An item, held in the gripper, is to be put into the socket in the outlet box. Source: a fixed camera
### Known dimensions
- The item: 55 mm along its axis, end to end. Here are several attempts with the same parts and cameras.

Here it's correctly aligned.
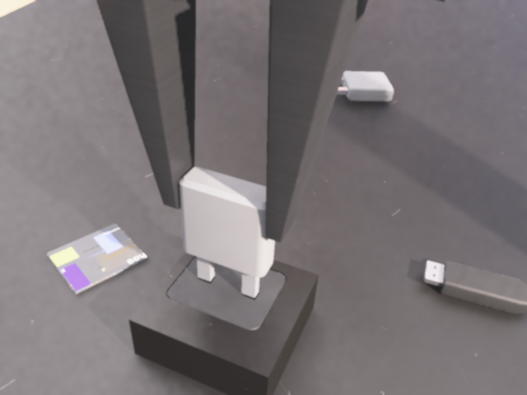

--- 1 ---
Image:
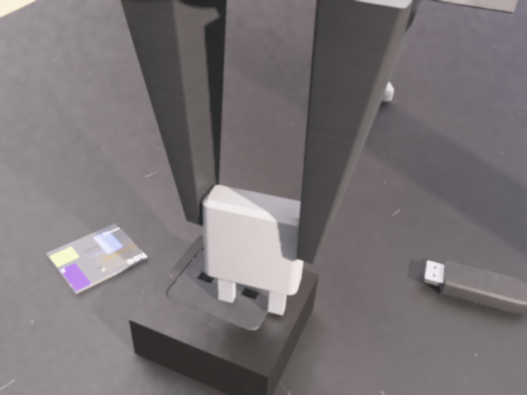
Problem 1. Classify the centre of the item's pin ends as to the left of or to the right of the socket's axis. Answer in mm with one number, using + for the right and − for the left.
10.5
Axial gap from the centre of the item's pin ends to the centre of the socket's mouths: 1.8 mm

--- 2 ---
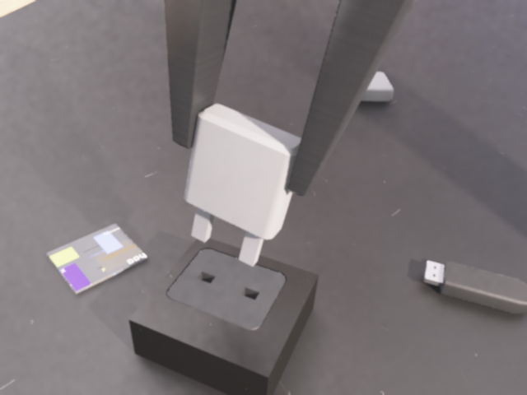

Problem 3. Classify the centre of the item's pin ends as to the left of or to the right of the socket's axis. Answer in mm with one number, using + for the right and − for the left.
-1.8
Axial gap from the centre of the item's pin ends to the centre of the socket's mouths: 29.2 mm

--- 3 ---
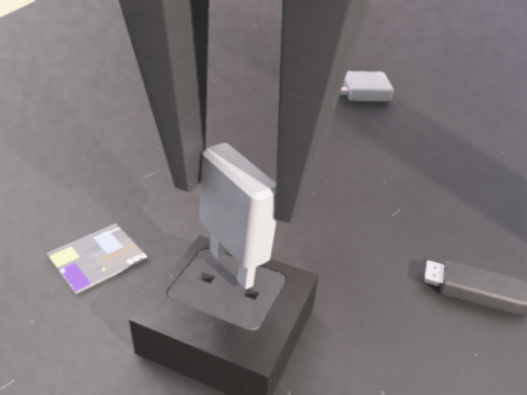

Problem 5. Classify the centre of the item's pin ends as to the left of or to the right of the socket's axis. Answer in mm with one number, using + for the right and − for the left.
1.2
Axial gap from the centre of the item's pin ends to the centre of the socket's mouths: 4.8 mm

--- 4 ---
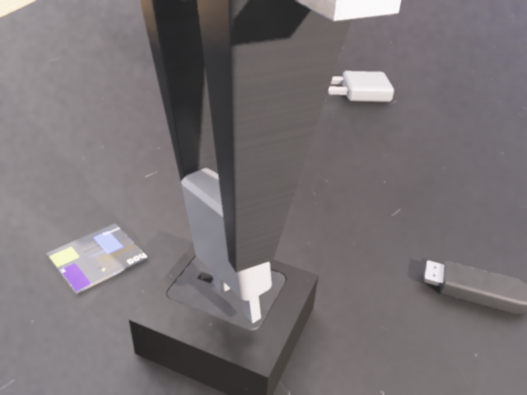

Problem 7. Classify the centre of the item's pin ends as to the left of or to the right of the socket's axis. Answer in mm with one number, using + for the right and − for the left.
3.9
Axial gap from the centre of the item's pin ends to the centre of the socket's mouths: 6.5 mm

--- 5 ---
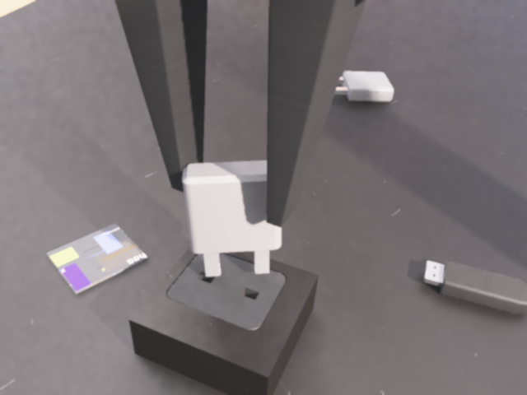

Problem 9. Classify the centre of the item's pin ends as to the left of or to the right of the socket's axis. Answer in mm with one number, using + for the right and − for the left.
4.4
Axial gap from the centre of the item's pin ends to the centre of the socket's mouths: 3.5 mm

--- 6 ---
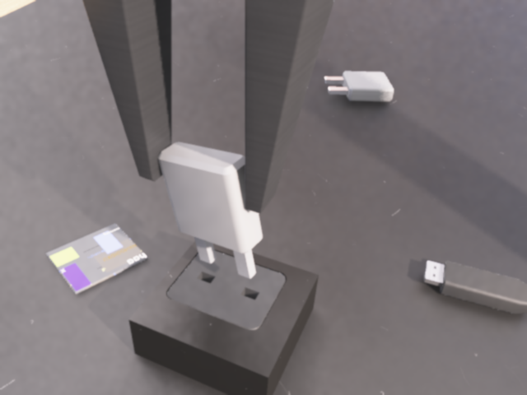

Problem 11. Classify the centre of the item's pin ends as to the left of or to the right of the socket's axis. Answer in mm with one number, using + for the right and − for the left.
-0.2
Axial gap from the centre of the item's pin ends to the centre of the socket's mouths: 11.2 mm

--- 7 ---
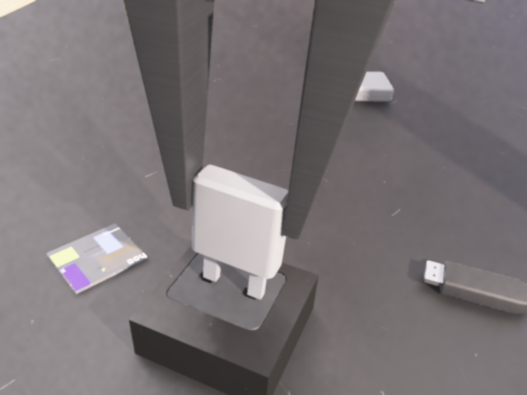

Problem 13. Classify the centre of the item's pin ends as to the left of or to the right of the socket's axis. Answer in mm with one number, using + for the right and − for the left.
2.5
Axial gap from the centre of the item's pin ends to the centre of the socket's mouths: 0.8 mm
